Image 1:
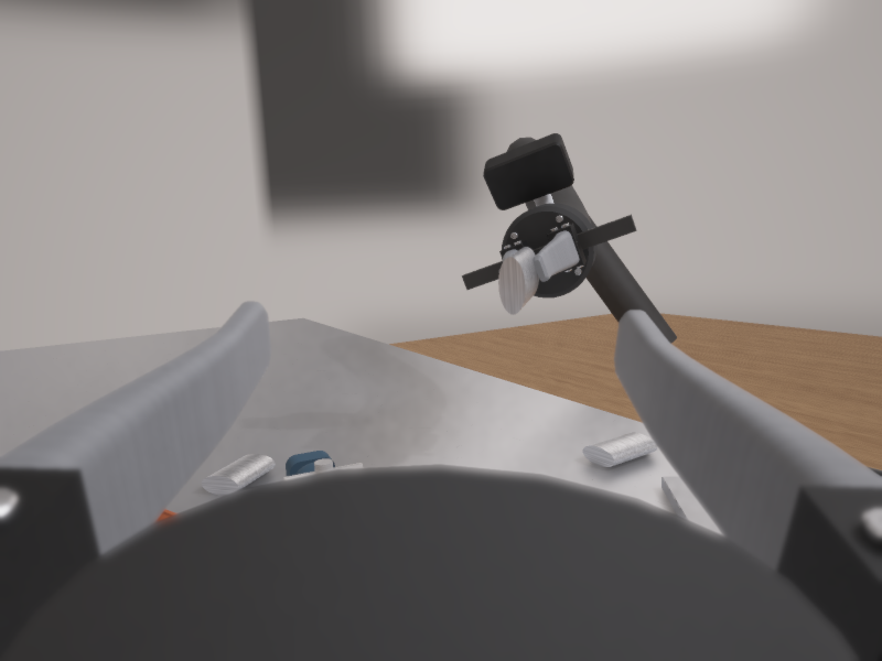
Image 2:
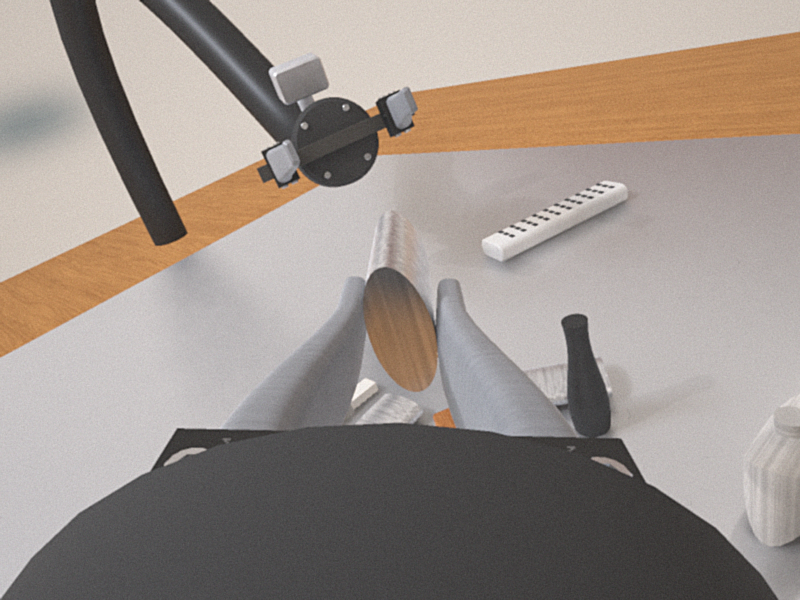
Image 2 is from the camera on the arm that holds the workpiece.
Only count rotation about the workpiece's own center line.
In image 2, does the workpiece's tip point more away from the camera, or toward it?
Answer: Away
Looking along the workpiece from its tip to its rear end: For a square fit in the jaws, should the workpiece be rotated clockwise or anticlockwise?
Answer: Anticlockwise
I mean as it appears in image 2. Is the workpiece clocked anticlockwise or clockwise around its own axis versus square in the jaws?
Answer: Anticlockwise
